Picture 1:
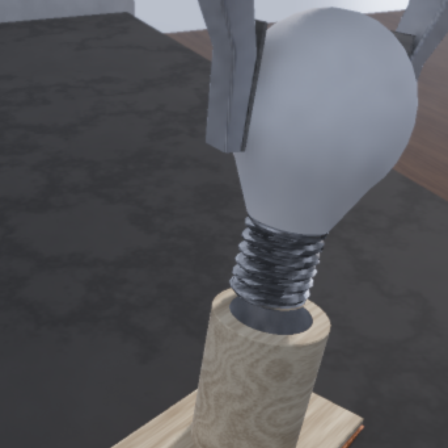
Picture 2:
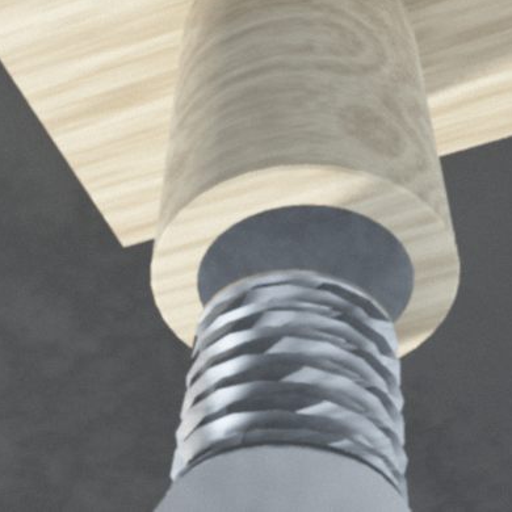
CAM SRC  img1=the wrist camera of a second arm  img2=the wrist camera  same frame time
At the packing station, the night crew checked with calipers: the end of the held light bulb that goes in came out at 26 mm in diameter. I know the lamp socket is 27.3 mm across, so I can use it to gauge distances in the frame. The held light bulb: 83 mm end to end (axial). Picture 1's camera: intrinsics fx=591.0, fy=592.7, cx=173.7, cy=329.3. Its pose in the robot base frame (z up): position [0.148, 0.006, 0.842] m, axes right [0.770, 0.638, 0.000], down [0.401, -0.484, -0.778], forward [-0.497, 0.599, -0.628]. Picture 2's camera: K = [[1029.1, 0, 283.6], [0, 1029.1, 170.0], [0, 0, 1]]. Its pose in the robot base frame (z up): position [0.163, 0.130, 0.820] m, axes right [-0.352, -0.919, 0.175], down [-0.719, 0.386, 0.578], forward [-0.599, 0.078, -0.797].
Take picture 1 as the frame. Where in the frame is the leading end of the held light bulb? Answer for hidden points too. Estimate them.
[267, 293]

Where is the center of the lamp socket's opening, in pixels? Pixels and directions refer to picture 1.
[271, 312]

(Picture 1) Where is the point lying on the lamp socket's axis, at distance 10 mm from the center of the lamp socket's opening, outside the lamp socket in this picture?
[277, 285]

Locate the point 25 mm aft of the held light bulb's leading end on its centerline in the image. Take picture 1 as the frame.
[287, 220]

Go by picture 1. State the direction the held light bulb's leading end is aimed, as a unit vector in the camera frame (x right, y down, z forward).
[-0.17, 0.85, 0.49]

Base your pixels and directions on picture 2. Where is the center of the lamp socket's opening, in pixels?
[305, 285]

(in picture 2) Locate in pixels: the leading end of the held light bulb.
[295, 337]

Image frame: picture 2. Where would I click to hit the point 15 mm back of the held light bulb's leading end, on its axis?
[291, 437]

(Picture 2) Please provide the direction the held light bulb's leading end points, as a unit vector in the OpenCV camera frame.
[0.05, -0.62, 0.78]

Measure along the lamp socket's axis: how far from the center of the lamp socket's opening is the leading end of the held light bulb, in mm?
4.4 mm

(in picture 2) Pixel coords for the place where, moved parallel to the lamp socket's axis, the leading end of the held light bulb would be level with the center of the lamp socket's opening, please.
[295, 311]

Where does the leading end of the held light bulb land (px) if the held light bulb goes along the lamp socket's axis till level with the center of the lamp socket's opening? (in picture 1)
[265, 305]

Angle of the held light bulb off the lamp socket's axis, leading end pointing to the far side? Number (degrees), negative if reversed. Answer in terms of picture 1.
-1

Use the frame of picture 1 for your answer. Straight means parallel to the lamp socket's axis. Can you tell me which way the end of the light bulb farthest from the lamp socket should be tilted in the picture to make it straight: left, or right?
Left

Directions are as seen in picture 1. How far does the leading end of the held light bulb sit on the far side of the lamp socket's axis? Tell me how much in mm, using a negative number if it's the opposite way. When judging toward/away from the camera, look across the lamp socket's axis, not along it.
4.3

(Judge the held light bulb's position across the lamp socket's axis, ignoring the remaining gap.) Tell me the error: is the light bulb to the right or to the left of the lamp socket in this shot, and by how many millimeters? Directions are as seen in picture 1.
To the left, 2.4 millimeters

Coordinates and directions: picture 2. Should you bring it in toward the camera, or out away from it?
In toward the camera

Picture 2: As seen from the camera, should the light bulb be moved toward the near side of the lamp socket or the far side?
near

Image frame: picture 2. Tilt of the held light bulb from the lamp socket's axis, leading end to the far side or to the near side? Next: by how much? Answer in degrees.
1 degree to the far side
